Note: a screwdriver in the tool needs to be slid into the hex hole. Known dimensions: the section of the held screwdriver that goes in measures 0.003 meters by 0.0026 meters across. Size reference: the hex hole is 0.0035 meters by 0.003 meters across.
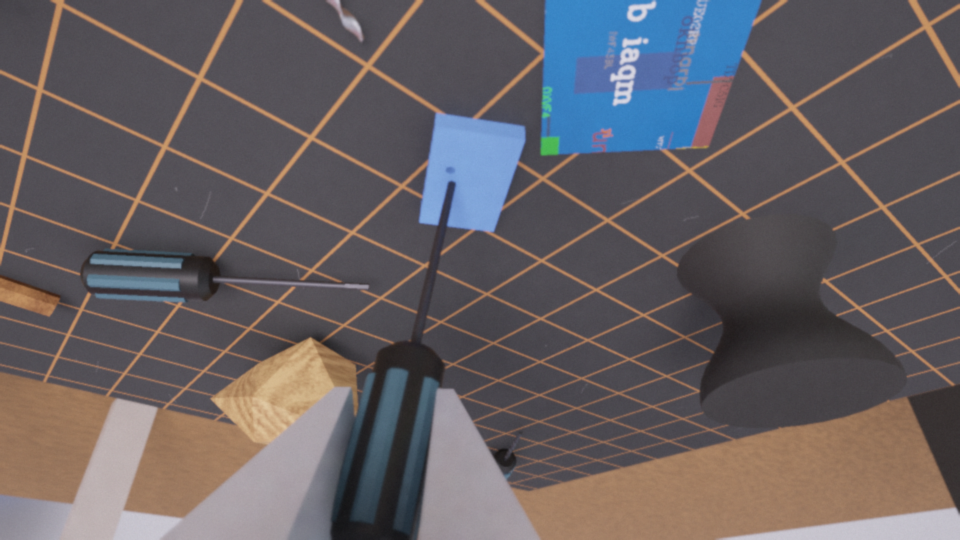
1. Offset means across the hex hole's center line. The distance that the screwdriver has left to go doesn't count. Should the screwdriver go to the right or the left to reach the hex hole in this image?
The left
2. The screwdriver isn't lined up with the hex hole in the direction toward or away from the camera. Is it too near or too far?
Too far
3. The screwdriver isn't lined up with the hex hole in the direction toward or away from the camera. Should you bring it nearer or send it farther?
Nearer
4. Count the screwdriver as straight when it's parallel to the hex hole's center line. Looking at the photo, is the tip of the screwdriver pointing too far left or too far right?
It's pointing too far right.
